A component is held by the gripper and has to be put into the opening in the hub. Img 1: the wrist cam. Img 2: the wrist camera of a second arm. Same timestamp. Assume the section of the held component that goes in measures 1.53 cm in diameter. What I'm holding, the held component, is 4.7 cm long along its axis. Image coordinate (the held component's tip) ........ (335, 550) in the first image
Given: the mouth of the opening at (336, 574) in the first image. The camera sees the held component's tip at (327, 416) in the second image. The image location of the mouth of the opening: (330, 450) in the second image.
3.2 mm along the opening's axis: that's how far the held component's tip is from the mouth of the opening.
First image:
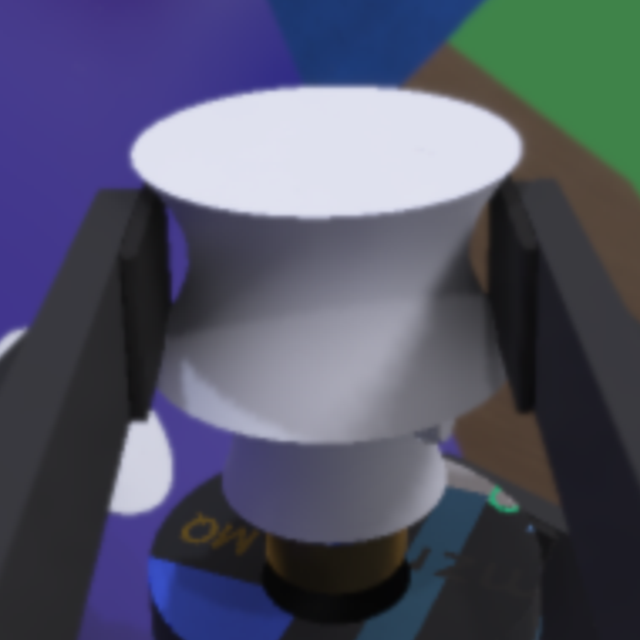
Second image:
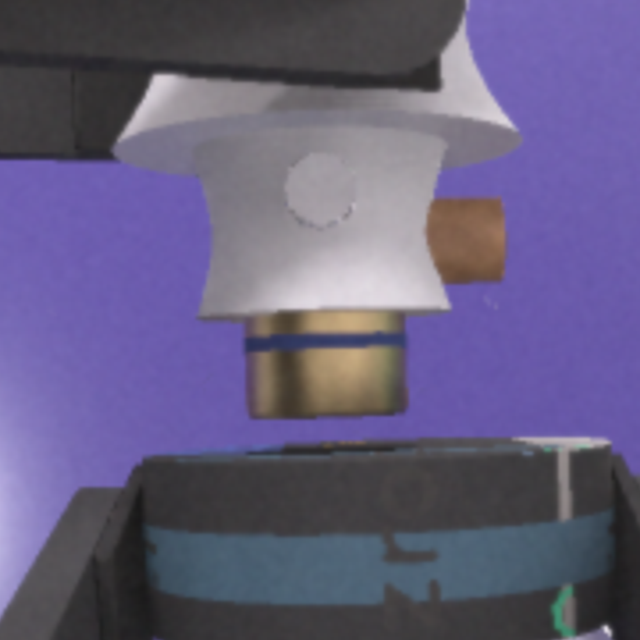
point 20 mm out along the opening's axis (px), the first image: (332, 412)
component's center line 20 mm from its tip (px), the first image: (332, 386)
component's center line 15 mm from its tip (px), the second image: (322, 257)
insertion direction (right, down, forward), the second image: [0.03, 1.00, 0.01]
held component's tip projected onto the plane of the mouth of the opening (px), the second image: (329, 450)
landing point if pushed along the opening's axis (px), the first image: (336, 575)
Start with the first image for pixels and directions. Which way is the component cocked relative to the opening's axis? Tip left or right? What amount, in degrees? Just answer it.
0.0°
